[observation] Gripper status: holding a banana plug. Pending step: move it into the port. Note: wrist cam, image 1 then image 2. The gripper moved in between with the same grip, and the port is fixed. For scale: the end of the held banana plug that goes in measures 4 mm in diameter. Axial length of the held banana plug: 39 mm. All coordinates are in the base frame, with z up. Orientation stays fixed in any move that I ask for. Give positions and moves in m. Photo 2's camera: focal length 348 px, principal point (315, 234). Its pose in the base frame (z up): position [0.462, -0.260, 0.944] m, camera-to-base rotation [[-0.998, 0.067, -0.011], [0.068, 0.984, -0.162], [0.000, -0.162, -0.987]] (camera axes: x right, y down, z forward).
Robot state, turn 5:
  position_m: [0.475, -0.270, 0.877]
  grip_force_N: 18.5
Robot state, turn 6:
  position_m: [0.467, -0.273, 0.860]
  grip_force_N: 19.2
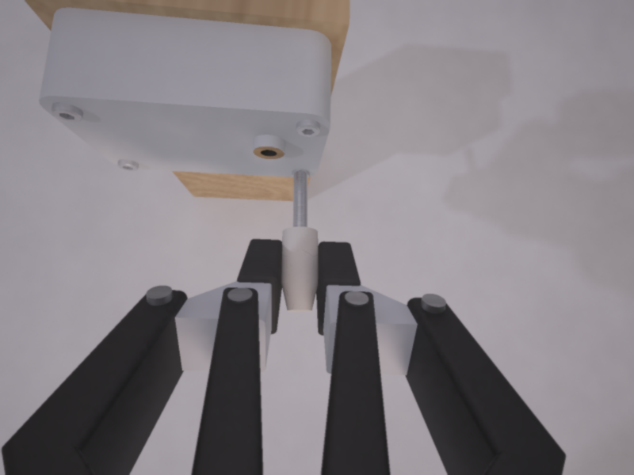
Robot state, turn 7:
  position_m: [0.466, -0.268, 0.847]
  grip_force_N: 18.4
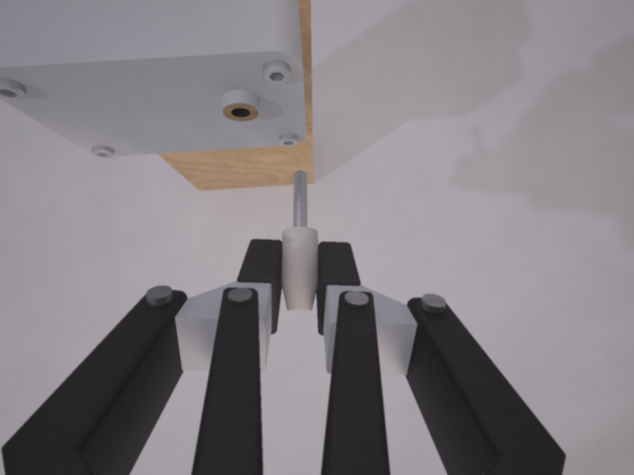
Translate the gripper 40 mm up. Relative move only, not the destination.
[0.000, 0.000, 0.040]
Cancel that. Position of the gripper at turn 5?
[0.475, -0.270, 0.877]
